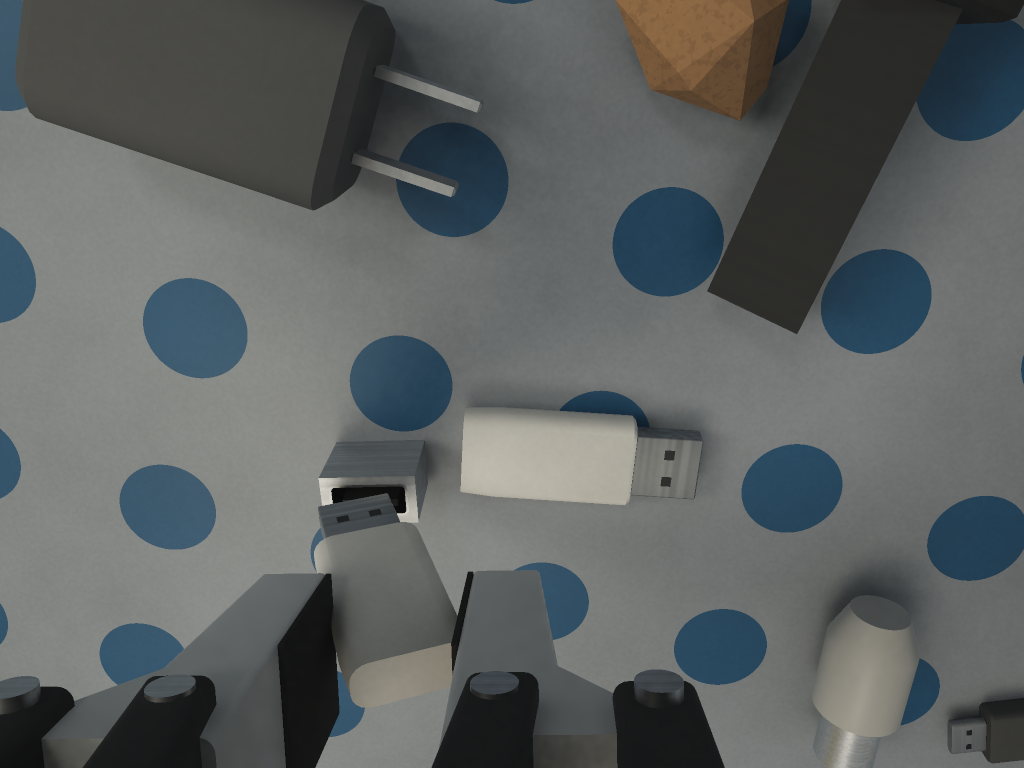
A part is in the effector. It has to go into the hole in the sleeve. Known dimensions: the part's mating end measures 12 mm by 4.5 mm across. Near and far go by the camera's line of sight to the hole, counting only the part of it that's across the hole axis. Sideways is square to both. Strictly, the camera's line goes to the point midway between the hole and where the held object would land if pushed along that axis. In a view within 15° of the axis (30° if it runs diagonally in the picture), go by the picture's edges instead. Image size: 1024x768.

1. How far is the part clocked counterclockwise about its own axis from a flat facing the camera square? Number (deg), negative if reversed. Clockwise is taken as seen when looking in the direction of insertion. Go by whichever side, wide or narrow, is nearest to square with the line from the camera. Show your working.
Across its tip, its midline runs from (318, 517) to (389, 503)
Square to the camera, that would run from (320, 522) to (388, 498)
So it's rolled about 11° clockwise
Answer: -11

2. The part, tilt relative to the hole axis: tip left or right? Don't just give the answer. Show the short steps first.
Tip at (354, 510)
30 mm back along its center line: (390, 615)
If it were straight, that would be at (313, 617)
The difference has a component of 72.4 px right
At about 7.2 px/mm, that's 72.4 / 7.2 = 10.1 mm
Its tail end leans asin(10.1 / 30) = 20° that way, so its tip points left
Answer: Left

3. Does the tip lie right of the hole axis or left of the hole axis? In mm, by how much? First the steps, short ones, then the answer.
Tip at (354, 510), hole at (368, 500)
Gap along the axis ≈ 3.3 mm
Pushed straight in, it lands at (358, 500)
Its miss has a component of 9.9 px left
Scale that way ≈ 5.81 px/mm
Offset = 9.9 / 5.81 = 1.7 mm
Answer: 1.7 mm left

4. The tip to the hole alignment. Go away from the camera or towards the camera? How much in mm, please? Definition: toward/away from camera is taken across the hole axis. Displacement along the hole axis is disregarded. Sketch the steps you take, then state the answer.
Tip at (354, 510), hole at (368, 500)
Gap along the axis ≈ 3.3 mm
Pushed straight in, it lands at (358, 500)
Its miss has a component of 4.0 px away from the camera
Scale that way ≈ 5.04 px/mm
Offset = 4.0 / 5.04 = 0.8 mm
Answer: 0.8 mm towards

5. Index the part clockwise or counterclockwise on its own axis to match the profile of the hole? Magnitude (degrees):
0 degrees
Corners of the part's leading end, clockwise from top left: (317, 505), (388, 492), (390, 514), (320, 528)
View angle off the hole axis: 31 degrees
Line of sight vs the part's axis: 31 degrees
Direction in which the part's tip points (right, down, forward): [-0.32, -0.37, 0.87]
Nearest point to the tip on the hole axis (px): (365, 510)
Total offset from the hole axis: 1.9 mm
